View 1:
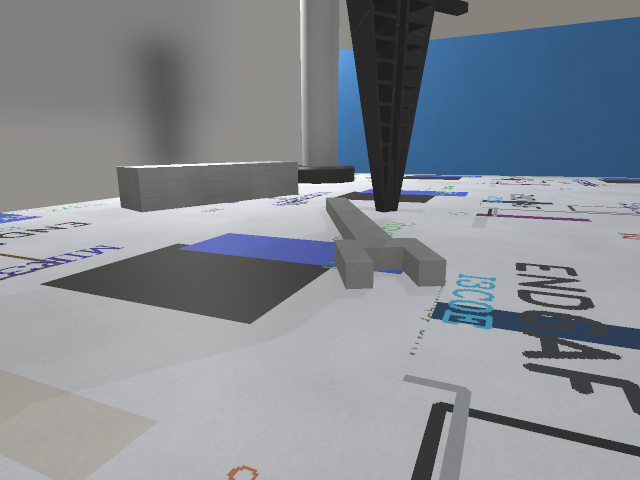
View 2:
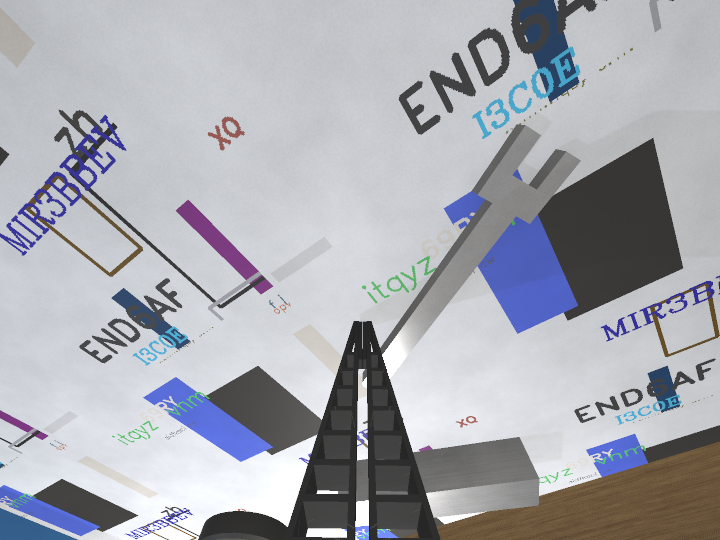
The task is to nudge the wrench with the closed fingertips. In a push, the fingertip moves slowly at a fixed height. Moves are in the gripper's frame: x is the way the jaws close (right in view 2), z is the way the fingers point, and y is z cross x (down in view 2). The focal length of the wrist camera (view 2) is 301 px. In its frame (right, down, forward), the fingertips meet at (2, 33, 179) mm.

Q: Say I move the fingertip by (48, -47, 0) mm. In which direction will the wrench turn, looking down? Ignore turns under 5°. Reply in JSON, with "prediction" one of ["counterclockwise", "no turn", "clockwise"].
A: {"prediction": "no turn"}
